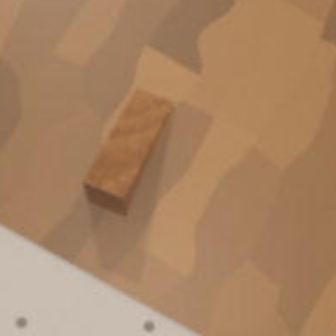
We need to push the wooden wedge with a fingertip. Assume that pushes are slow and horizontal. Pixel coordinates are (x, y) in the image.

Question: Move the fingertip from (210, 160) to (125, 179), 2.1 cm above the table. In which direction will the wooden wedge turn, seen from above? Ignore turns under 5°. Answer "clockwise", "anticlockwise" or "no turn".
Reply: clockwise
